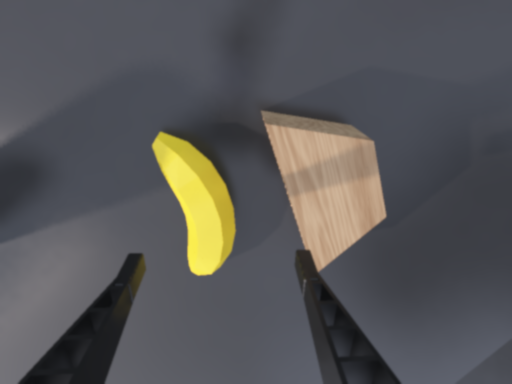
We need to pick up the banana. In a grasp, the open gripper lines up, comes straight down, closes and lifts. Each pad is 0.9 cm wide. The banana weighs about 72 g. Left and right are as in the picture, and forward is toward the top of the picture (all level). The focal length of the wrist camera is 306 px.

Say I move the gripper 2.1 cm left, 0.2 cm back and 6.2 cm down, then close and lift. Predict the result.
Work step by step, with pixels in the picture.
Open fingertips: (138, 211) and (252, 209)
Their height above the table: 1.2 cm
Way in: clear.
The fingers overlap it by 1.9 cm from their tips.
Width at the pads: 3.6 cm
Once gripped, the pads press on it about 5° from head-on.
Weight: about 72 g
Center of mass: (202, 212), 0.6 cm horizontally from the middle of where it's gripped
The pads can hold that.
Answer: It's held firmly, and lifts cleanly.

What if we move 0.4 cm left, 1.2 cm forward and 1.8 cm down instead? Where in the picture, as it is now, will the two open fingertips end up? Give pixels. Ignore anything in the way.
(143, 225) and (284, 223)

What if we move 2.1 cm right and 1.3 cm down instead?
(187, 246) and (325, 243)

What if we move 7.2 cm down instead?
(170, 201) and (279, 200)

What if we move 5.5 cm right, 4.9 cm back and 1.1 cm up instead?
(246, 335) and (382, 330)

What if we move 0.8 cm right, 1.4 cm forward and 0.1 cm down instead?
(155, 239) and (309, 236)

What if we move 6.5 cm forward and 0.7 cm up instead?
(118, 154) and (305, 153)

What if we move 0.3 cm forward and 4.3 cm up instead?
(116, 321) and (312, 315)
